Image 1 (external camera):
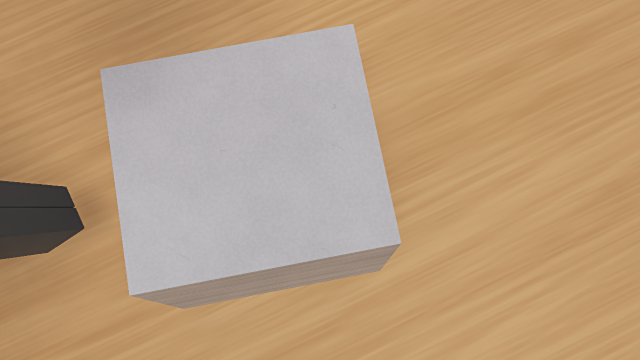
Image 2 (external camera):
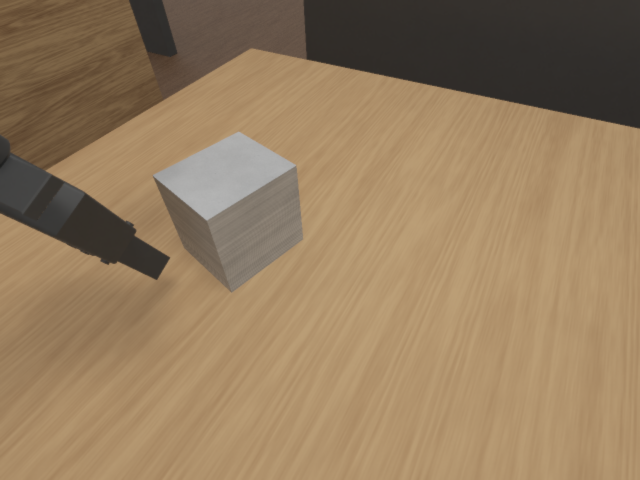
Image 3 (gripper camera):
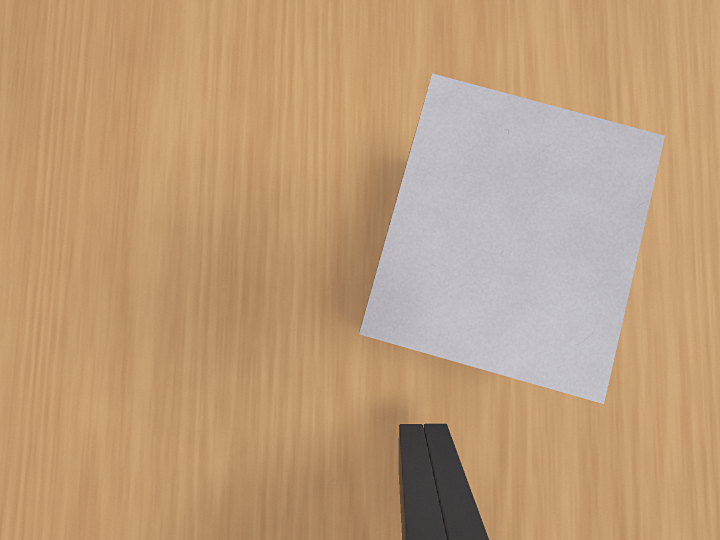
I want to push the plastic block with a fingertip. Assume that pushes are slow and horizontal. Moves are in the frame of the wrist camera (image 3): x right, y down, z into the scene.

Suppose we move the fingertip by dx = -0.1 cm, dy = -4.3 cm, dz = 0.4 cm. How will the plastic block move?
It slides, and turns clockwise by about 10° (seen from above).

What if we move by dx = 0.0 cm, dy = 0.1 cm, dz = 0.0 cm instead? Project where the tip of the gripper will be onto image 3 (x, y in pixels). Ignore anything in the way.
(422, 449)

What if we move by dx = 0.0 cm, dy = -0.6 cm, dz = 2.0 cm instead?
(415, 409)
